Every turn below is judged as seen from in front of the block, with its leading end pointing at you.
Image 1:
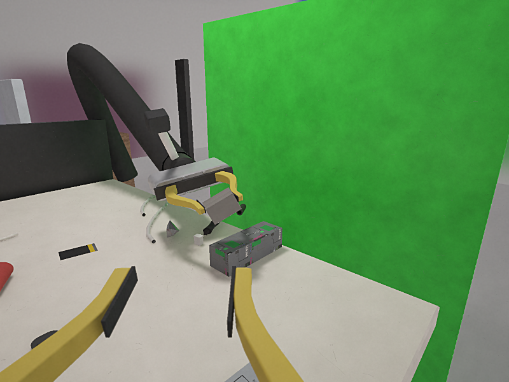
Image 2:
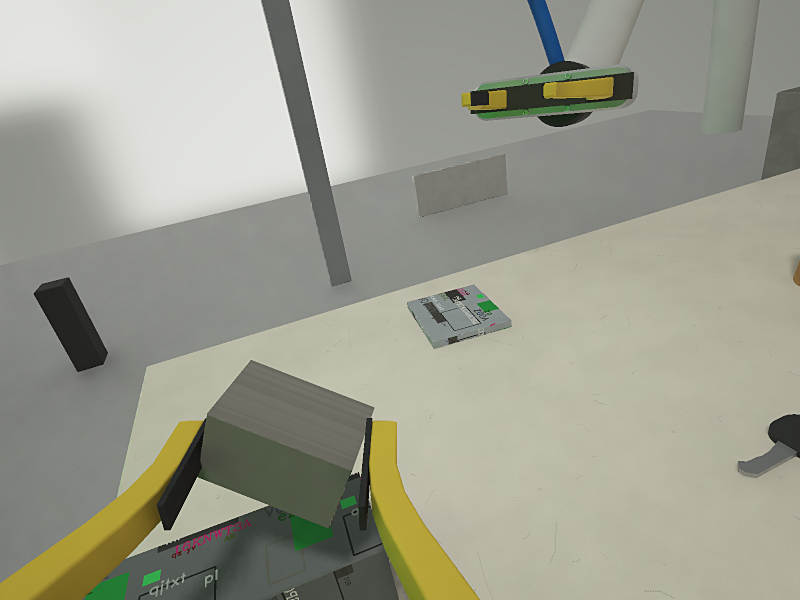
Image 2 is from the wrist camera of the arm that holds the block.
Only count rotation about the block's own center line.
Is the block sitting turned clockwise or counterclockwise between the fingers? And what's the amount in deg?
18 deg counterclockwise

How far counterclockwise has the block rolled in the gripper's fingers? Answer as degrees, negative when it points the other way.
18

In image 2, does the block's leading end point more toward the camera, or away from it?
Away
